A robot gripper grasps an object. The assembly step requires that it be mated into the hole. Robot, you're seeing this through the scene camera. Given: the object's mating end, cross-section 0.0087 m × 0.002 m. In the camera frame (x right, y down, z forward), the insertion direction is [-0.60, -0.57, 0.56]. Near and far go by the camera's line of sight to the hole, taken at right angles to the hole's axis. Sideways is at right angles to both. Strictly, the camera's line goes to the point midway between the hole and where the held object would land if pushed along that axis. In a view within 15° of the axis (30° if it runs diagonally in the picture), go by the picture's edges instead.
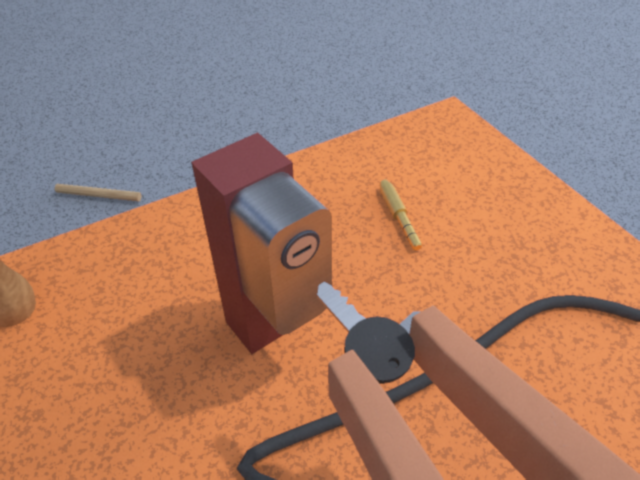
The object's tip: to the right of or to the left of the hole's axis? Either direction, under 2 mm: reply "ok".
left

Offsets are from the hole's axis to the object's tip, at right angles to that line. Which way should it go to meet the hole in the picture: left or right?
Right

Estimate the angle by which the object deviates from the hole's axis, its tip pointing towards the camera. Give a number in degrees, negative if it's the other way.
8

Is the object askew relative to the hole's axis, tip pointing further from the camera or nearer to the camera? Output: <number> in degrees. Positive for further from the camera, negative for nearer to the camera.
-8
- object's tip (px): (321, 284)
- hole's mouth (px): (301, 251)
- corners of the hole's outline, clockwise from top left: (292, 254), (311, 243), (311, 248), (292, 258)
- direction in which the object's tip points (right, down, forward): [-0.62, -0.65, 0.44]
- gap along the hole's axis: 18.2 mm
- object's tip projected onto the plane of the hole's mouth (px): (293, 256)
